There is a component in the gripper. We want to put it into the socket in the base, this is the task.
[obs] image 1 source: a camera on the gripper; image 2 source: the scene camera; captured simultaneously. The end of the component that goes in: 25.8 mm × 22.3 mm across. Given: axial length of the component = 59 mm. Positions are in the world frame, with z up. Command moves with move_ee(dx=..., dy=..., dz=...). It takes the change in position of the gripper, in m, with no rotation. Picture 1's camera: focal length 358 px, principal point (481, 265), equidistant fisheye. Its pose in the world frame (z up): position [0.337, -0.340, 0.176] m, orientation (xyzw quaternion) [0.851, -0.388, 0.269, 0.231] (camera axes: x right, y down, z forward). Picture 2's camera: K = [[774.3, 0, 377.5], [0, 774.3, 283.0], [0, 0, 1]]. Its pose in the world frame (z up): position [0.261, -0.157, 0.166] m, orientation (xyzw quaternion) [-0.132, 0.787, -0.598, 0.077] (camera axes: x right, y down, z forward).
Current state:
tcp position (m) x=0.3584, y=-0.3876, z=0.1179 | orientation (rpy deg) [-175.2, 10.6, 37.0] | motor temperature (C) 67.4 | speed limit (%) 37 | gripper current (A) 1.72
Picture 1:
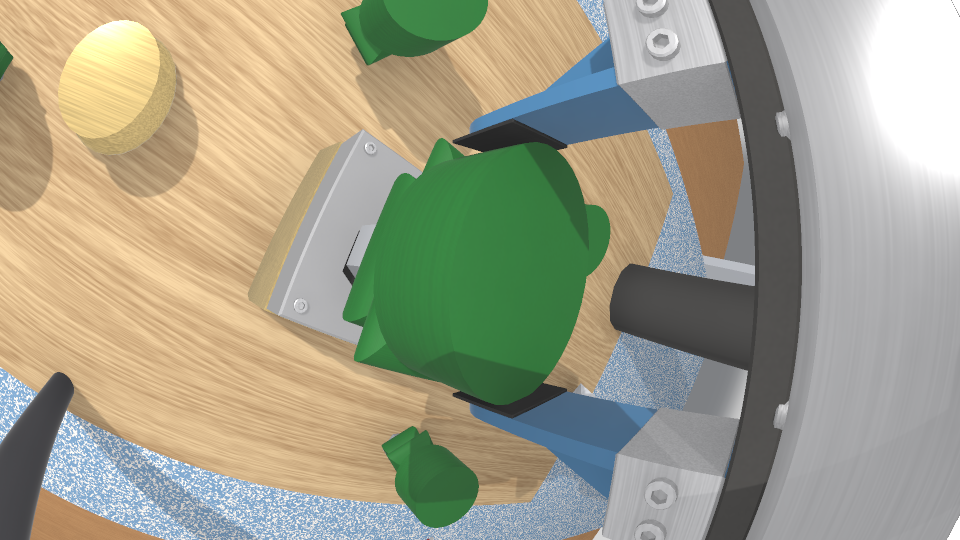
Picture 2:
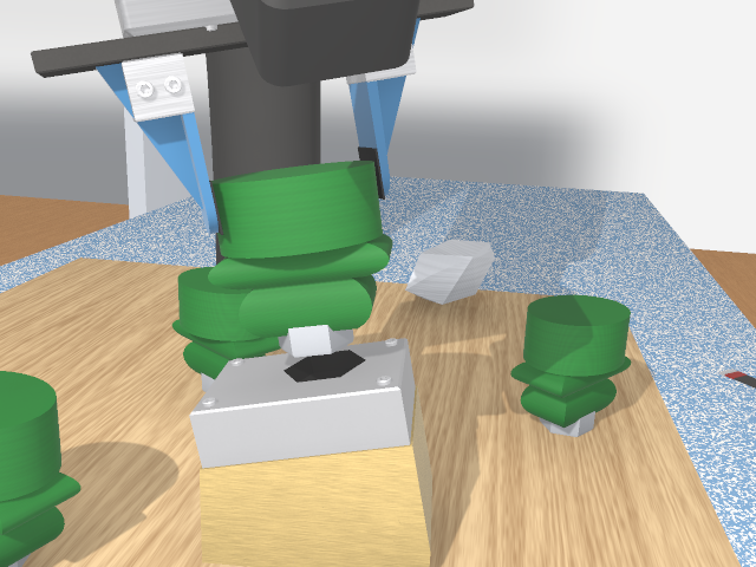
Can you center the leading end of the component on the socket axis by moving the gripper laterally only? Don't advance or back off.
move_ee(dx=0.0014, dy=-0.0058, dz=0.0000)

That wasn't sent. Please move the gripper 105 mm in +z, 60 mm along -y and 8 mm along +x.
move_ee(dx=0.0080, dy=-0.0600, dz=0.1050)

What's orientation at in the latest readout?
[-175.2, 10.6, 37.0]
